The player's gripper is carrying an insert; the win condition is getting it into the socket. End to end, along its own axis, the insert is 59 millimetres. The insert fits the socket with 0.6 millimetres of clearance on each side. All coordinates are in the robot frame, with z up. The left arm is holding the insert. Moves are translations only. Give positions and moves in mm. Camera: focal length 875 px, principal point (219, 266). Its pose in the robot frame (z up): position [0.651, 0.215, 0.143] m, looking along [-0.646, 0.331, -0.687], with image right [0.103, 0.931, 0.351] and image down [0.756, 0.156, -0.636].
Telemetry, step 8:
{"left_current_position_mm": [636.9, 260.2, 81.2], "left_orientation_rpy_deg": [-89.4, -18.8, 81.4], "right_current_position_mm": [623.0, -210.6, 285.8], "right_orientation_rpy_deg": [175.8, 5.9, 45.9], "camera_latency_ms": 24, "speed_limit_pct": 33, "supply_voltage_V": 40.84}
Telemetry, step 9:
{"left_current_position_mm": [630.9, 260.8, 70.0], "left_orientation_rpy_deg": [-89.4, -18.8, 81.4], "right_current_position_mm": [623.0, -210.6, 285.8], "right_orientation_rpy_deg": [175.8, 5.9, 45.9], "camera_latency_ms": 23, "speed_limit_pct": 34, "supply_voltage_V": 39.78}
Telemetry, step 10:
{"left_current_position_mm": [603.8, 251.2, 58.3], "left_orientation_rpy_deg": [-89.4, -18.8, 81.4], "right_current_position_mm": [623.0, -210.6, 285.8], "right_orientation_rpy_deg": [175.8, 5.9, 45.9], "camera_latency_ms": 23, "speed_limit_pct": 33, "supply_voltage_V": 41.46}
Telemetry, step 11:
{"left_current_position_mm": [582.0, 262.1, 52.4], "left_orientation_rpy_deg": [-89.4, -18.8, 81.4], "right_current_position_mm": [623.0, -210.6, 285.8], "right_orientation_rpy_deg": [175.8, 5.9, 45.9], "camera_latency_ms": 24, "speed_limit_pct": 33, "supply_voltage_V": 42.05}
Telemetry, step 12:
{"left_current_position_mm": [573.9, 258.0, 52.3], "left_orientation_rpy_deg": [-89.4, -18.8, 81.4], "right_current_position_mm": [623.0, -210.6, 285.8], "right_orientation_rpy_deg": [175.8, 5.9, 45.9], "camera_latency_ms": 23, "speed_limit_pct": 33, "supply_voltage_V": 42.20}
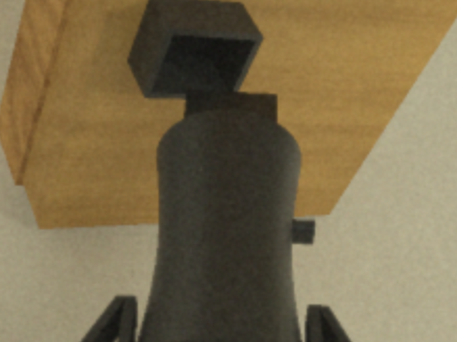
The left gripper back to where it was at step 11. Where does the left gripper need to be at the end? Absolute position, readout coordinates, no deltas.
[582.0, 262.1, 52.4]
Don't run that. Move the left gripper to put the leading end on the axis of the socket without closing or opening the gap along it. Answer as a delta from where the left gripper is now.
[0.8, -2.6, 3.1]
